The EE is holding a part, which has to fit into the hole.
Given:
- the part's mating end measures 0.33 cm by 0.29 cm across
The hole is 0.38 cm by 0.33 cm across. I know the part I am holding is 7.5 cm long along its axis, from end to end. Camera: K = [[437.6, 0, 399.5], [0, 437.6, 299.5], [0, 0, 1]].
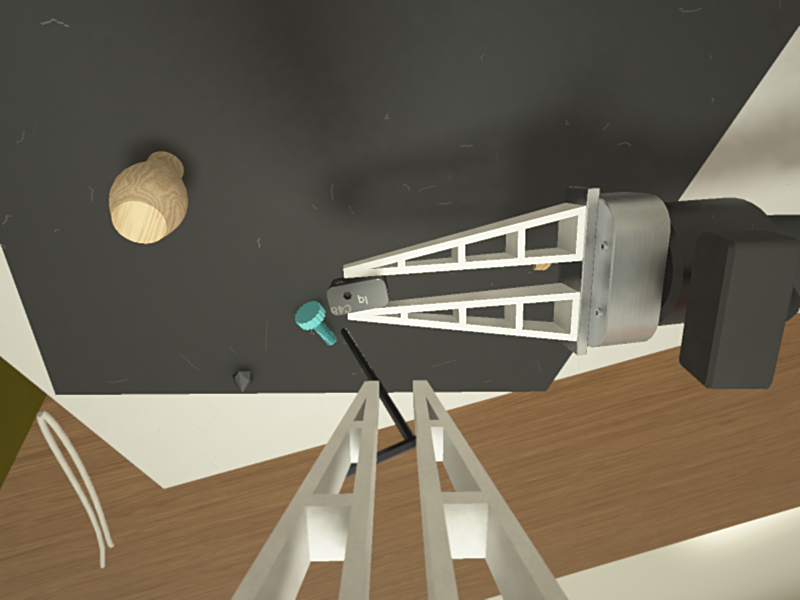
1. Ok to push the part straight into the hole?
Not yet. Tilt the part's tail end 22° to the left, pivoting on its tip. Move the part 2.8 mm to the left and 5.7 mm nearer to the camera. Then guide it straight in.
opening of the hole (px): (347, 295)
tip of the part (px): (343, 330)
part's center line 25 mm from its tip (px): (361, 359)
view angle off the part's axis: 31°
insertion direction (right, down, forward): [-0.02, -0.31, 0.95]
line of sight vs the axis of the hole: 18°
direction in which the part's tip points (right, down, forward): [-0.38, -0.38, 0.85]
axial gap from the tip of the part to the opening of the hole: 29.3 mm
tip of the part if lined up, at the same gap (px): (340, 316)
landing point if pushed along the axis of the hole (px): (349, 308)
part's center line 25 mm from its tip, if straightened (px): (337, 356)
